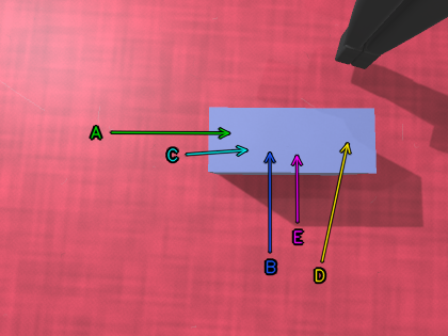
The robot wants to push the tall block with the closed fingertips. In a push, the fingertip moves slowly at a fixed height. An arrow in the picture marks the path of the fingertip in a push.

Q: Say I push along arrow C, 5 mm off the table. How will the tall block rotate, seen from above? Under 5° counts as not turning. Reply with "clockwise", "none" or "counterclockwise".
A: none
